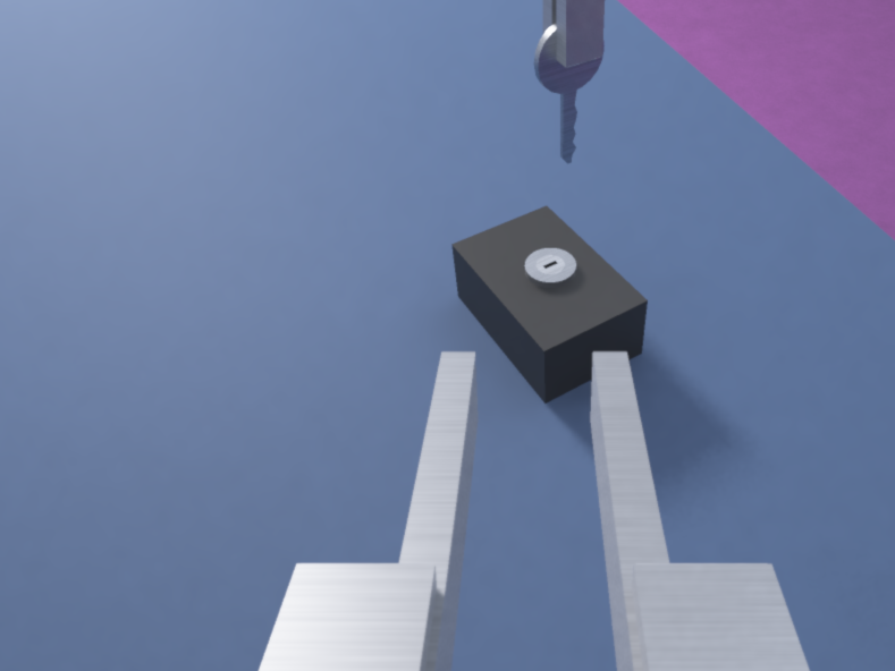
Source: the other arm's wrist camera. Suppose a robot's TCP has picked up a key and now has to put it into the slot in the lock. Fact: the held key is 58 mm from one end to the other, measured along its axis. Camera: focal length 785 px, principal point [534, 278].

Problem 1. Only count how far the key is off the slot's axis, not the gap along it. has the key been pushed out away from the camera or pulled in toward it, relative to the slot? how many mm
pushed out away from the camera, 1.4 mm

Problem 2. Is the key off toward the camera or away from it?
away

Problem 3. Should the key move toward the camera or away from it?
toward

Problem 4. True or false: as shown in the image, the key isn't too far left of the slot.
True
